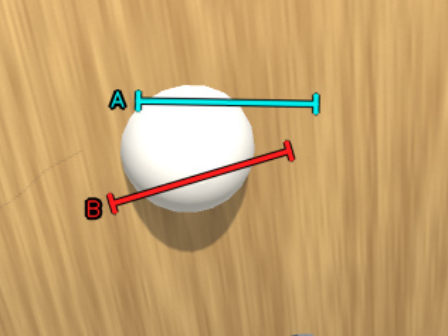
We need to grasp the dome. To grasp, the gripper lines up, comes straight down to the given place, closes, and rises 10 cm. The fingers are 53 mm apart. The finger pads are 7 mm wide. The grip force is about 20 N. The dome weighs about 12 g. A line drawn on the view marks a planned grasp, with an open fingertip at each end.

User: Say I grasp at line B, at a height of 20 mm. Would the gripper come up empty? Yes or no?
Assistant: Yes
